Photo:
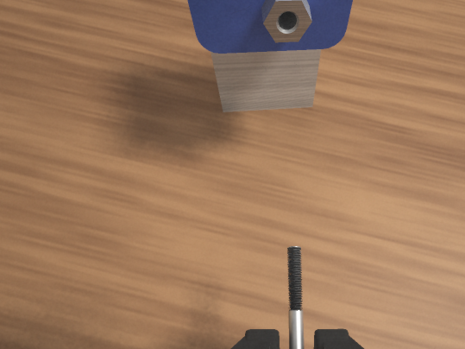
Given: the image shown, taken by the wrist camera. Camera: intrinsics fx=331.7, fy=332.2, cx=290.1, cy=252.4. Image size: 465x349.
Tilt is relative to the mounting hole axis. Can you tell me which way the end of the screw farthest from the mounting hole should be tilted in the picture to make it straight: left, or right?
Right

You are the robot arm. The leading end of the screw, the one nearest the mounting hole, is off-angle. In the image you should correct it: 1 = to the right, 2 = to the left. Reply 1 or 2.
2

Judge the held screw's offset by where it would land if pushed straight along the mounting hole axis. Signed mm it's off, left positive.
6 mm

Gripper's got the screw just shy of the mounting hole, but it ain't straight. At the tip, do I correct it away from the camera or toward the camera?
Away

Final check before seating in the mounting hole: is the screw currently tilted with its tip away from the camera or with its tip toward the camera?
It is tilted with its tip 5° toward the camera.

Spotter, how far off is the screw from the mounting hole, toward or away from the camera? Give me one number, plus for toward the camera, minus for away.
-18 mm
